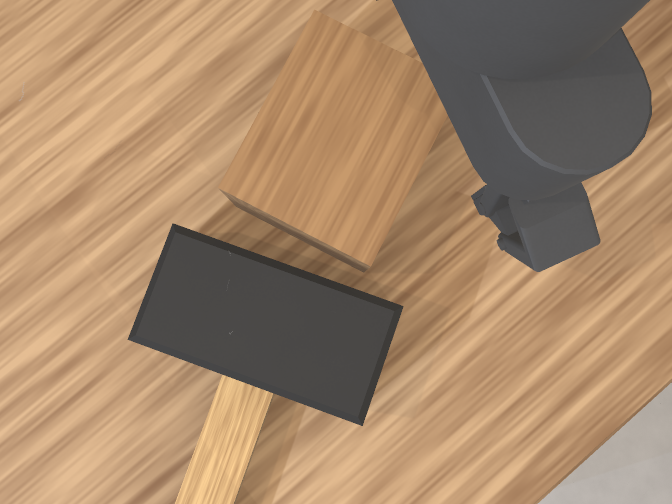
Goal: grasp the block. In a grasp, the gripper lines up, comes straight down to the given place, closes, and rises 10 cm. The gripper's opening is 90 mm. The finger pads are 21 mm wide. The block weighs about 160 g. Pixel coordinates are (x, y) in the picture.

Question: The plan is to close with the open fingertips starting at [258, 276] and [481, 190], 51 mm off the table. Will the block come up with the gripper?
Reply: No
